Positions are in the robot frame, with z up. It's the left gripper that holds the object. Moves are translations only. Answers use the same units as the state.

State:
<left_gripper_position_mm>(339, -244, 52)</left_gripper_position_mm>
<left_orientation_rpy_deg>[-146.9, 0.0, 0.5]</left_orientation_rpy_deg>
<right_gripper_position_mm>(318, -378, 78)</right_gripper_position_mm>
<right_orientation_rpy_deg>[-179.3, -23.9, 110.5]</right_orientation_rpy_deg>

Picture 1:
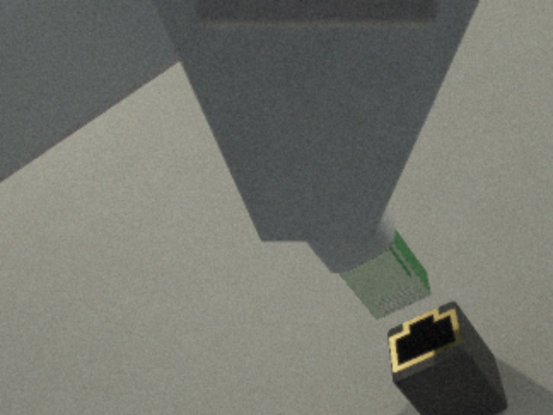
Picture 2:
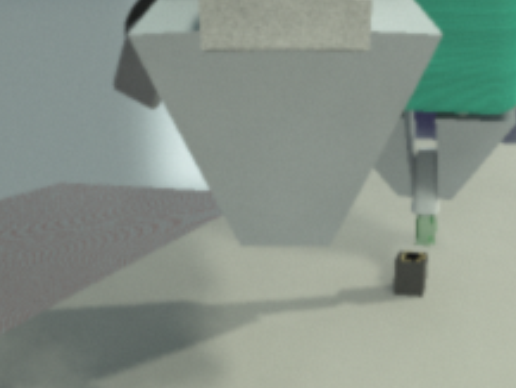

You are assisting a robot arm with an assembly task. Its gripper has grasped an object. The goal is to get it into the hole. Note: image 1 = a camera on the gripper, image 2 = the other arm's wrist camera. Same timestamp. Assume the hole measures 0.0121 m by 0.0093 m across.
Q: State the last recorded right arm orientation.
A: [-179.3, -23.9, 110.5]
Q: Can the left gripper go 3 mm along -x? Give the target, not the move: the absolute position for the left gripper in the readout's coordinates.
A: (336, -244, 52)
